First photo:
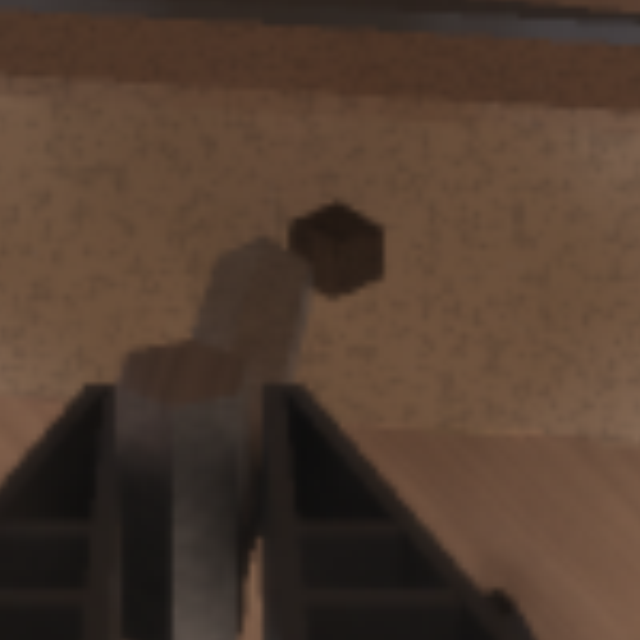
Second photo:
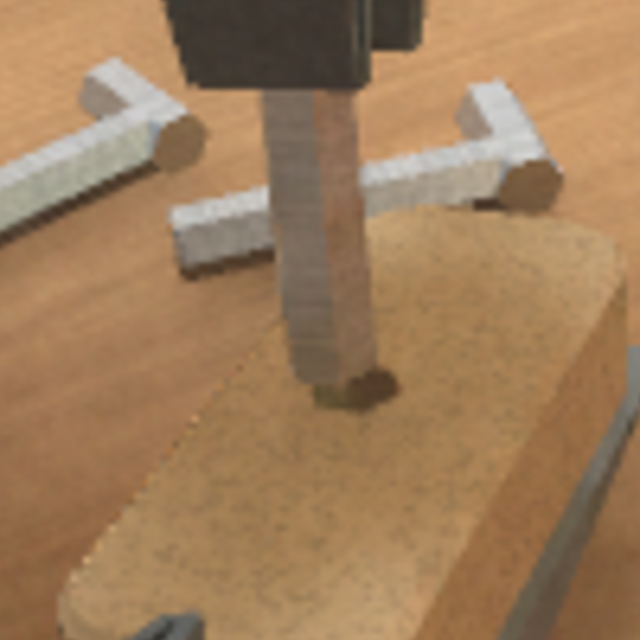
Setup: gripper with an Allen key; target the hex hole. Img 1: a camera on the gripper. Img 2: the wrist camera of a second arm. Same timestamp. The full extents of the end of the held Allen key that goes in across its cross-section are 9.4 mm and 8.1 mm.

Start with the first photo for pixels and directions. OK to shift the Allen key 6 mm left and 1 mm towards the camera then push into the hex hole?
No. That move goes the wrong way. Swing the Allen key's tail end 2° right, pivoting on its tip. Move the Allen key 6 mm right and 1 mm towards the camera. Then guide it straight in.
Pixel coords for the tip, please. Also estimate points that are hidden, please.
[264, 281]
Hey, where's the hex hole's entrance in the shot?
[335, 251]
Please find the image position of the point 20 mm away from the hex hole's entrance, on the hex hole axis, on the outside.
[319, 363]
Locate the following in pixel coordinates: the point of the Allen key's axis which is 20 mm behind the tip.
[232, 394]
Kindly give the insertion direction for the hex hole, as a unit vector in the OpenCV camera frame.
[0.12, -0.48, 0.87]
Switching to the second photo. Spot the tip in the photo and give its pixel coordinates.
[333, 365]
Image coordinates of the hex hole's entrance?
[354, 388]
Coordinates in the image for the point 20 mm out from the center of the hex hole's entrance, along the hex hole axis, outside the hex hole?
[342, 205]
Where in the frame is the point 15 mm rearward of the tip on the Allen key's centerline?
[318, 226]
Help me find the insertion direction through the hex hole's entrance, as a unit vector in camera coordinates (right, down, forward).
[-0.05, 0.82, 0.57]
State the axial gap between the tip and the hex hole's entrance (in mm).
6 mm
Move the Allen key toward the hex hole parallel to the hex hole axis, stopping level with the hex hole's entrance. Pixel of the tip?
[337, 418]
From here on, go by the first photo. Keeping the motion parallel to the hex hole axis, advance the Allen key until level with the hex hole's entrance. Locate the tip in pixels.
[269, 250]
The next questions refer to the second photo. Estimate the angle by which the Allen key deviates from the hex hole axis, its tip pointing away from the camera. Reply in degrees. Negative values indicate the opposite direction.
1
